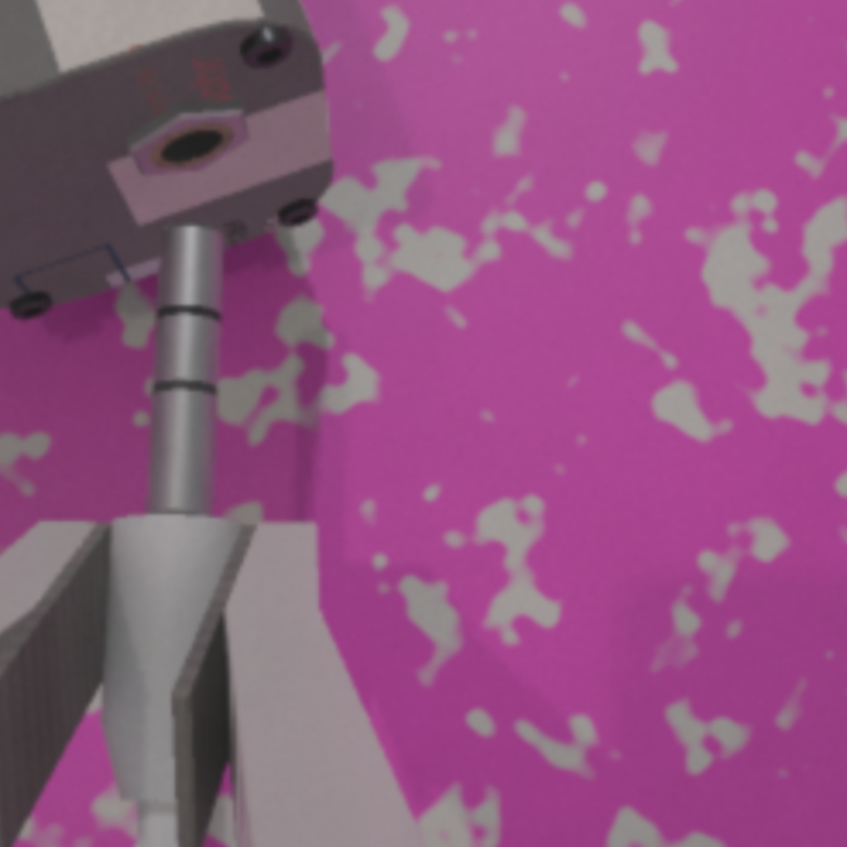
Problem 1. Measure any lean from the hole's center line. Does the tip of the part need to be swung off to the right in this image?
No.

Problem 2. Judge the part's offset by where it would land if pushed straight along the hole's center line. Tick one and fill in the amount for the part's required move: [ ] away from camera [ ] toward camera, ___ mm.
Away from camera, 3 mm

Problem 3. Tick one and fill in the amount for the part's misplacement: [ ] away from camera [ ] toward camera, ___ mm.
Toward camera, 3 mm

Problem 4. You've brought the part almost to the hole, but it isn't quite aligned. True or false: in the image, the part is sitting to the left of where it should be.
True

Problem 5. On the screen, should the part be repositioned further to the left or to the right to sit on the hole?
It should be repositioned further to the right.

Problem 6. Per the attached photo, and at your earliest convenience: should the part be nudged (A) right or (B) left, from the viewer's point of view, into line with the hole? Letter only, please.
A
